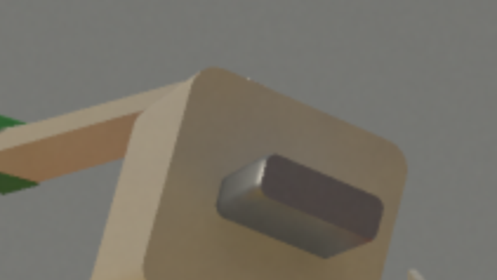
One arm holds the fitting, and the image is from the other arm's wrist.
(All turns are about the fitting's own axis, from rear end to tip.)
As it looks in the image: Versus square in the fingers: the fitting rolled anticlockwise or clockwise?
clockwise
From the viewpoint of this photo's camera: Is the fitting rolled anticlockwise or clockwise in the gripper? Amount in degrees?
13.3° clockwise
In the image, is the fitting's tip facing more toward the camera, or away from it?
toward
